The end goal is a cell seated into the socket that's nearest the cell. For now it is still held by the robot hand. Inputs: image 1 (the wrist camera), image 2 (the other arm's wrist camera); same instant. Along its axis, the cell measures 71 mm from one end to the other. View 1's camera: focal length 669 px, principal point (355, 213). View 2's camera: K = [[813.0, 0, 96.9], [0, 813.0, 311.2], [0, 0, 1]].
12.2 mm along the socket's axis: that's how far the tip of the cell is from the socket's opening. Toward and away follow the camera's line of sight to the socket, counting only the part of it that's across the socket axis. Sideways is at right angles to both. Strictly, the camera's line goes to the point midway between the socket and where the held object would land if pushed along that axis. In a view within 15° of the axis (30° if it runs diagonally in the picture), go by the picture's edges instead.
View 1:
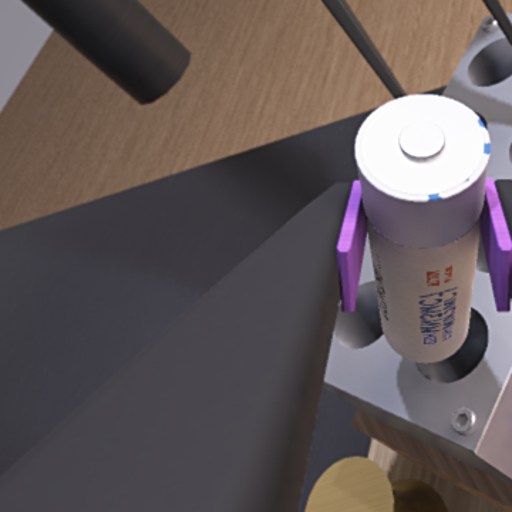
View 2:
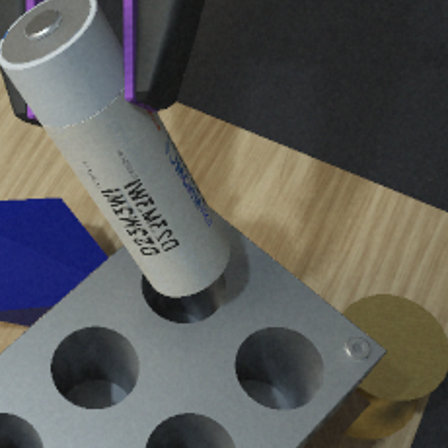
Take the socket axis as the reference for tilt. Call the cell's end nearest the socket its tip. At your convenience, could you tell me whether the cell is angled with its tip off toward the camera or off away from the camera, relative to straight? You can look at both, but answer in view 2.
Toward
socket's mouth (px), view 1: (449, 342)
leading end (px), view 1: (425, 322)
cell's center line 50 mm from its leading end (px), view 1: (423, 212)
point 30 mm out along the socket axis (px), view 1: (386, 287)
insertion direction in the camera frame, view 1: [0.57, 0.54, 0.63]
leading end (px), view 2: (189, 262)
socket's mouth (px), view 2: (183, 285)
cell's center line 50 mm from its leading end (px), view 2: (94, 108)
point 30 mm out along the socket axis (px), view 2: (195, 224)
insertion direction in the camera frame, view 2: [0.01, 0.42, 0.91]
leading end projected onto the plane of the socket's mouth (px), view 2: (184, 285)
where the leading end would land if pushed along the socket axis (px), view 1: (449, 343)
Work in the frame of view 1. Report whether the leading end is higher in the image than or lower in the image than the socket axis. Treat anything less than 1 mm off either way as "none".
none
